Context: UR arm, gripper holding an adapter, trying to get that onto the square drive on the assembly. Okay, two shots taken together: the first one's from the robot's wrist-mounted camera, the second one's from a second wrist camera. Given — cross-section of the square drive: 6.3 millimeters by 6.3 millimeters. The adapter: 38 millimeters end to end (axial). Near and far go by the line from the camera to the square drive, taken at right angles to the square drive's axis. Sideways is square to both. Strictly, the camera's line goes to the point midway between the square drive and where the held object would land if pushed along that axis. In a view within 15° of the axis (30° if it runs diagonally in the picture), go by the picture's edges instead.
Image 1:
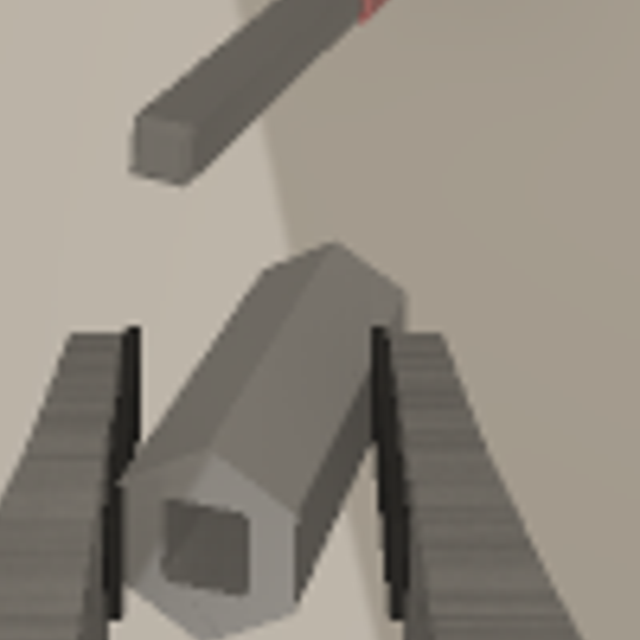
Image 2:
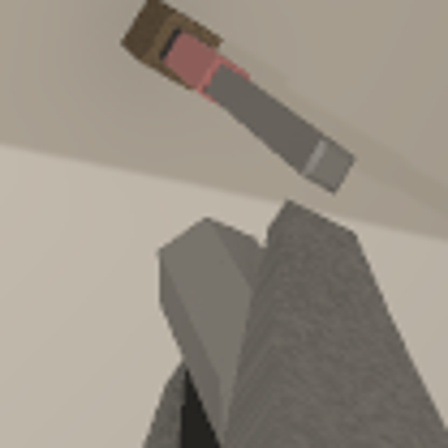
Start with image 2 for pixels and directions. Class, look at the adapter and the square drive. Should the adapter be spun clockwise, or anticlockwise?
clockwise
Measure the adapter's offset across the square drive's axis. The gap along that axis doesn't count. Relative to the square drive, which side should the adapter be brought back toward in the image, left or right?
Right
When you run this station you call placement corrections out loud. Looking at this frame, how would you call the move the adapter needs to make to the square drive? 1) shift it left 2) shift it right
2
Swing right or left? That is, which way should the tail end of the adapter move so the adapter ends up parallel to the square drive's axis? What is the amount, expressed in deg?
1.7° right
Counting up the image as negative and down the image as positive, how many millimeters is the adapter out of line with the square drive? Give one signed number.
+11.8 mm
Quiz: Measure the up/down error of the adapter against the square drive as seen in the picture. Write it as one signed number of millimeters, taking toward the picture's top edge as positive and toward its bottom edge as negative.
-11.8 mm
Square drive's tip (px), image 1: [157, 153]
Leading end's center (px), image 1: [333, 319]
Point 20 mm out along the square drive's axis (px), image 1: [68, 233]
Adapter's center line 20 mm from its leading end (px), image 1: [273, 426]
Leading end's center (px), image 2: [207, 270]
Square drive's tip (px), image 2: [330, 168]
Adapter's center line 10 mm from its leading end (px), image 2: [224, 300]
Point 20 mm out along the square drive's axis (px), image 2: [383, 209]
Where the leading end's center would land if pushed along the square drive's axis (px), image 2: [201, 260]
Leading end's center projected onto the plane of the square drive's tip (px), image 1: [345, 301]
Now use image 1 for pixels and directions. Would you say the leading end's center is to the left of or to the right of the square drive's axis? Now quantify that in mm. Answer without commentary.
22.6 mm right
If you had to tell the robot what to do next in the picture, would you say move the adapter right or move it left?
I'd say move it left.
